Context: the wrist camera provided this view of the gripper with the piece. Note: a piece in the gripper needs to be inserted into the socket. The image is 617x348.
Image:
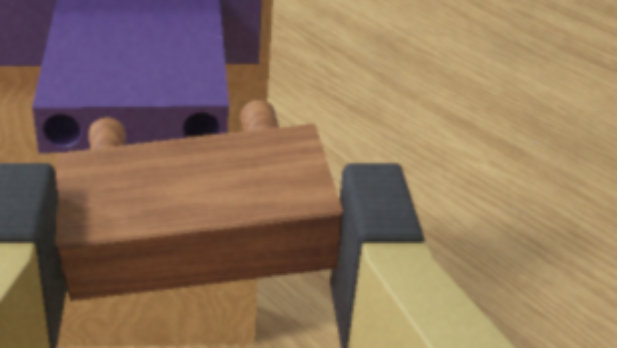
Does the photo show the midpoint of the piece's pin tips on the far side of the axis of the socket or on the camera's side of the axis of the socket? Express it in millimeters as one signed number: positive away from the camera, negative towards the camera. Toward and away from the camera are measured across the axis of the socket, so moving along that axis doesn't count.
-9.3
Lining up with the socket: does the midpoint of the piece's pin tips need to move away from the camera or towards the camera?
away
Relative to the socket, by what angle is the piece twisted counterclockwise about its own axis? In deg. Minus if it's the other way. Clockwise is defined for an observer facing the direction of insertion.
4.2
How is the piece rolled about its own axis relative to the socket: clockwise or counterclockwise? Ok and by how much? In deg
counterclockwise, 4.2°
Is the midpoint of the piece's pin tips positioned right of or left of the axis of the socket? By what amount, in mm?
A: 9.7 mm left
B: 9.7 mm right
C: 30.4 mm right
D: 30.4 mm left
B
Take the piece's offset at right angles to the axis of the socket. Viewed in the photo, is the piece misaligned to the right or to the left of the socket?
Right
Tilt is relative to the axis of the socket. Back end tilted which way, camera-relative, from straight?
Away from the camera.
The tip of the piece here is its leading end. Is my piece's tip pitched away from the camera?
No.
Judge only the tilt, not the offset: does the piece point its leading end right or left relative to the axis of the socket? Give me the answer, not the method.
left
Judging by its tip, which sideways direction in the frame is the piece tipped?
Left
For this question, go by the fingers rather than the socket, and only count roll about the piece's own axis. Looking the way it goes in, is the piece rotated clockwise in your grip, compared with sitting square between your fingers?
No
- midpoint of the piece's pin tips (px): [182, 121]
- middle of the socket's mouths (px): [131, 129]
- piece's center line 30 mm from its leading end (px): [199, 233]
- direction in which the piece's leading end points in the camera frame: [-0.10, -0.71, 0.70]
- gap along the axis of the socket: 11.4 mm
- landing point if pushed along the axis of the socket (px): [181, 90]
